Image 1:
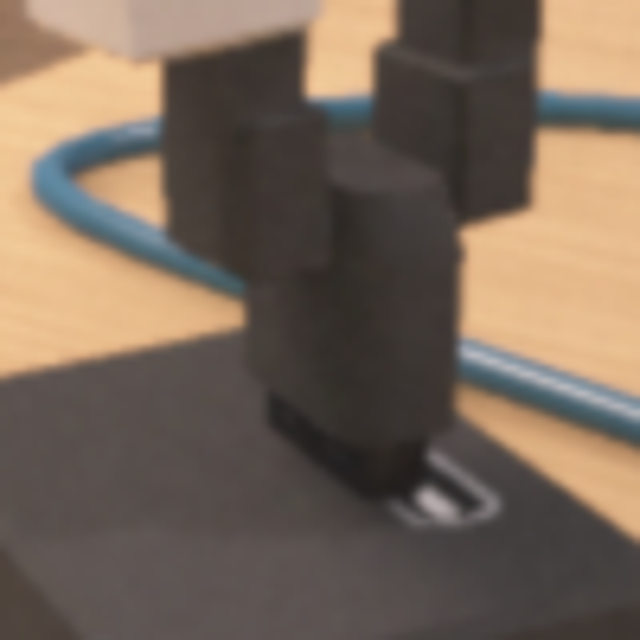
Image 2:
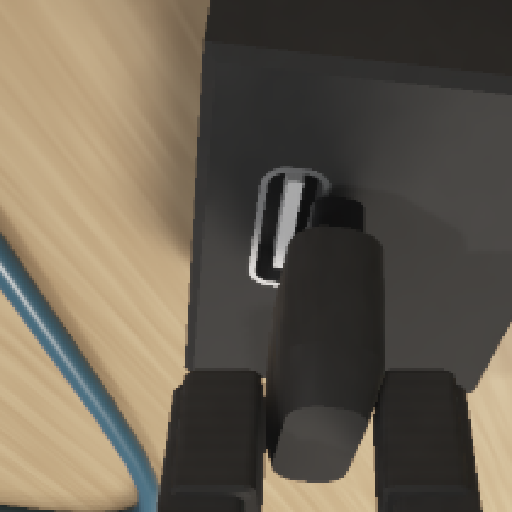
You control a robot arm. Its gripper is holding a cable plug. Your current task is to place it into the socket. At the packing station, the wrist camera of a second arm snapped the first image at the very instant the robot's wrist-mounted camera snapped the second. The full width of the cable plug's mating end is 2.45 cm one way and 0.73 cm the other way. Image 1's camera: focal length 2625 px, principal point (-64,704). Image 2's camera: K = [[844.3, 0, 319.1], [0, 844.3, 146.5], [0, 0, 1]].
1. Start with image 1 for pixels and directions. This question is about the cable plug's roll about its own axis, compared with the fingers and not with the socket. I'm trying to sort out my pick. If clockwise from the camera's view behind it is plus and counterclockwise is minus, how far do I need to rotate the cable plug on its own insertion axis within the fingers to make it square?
-9°
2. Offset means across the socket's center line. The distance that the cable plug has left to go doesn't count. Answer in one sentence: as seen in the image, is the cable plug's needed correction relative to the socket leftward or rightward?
Its needed correction is rightward.
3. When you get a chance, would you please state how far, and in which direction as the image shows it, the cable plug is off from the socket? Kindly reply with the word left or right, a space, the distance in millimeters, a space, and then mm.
left 5.3 mm
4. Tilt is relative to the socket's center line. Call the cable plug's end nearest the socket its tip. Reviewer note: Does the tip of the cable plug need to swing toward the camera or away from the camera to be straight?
The tip needs to swing 3° away from the camera.
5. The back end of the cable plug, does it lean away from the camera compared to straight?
Yes
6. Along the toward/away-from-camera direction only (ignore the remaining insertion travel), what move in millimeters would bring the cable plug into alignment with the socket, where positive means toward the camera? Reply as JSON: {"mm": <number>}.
{"mm": -2.4}
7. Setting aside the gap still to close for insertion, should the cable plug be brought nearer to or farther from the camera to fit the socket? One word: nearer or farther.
farther
